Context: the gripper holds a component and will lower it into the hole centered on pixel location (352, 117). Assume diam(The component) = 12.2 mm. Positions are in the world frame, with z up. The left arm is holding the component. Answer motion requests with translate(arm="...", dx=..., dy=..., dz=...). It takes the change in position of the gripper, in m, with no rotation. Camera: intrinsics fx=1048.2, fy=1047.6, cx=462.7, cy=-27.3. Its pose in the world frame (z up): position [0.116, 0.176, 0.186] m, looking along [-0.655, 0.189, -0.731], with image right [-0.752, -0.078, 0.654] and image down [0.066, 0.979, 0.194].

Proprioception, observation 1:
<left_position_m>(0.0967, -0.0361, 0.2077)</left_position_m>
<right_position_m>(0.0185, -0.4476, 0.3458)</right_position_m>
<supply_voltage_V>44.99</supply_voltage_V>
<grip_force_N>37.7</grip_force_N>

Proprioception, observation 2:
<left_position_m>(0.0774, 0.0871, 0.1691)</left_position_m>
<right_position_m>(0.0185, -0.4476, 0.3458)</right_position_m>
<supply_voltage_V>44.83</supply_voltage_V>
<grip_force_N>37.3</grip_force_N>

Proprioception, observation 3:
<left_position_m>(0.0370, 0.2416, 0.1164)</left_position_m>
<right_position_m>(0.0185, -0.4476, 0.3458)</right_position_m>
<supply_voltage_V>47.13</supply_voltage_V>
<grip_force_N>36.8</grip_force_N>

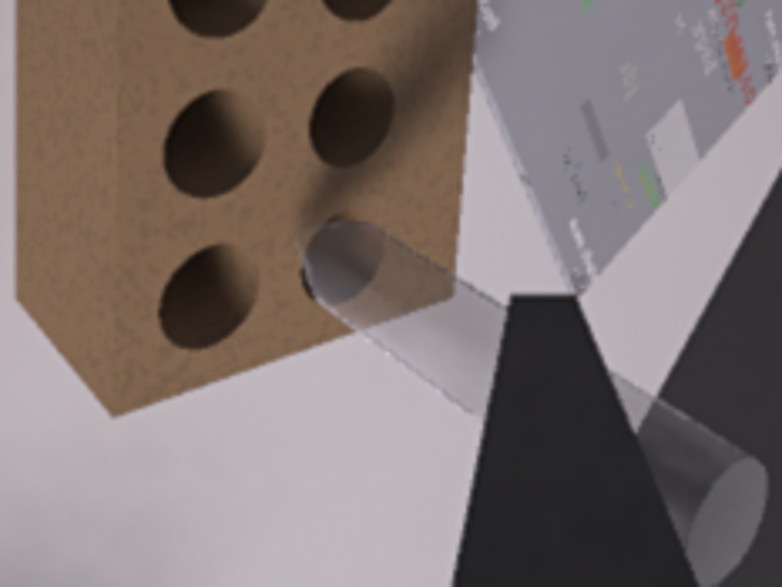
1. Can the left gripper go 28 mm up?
translate(arm="left", dx=0.0000, dy=0.0000, dz=0.0280)
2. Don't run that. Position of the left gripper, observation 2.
(0.0774, 0.0871, 0.1691)
